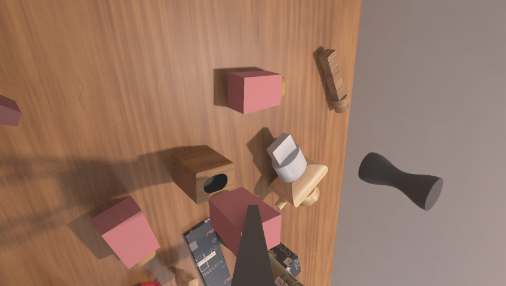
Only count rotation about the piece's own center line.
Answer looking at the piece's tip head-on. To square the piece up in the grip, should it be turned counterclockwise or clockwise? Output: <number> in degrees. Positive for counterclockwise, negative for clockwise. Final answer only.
0
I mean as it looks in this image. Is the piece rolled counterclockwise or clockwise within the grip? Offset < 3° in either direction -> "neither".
neither
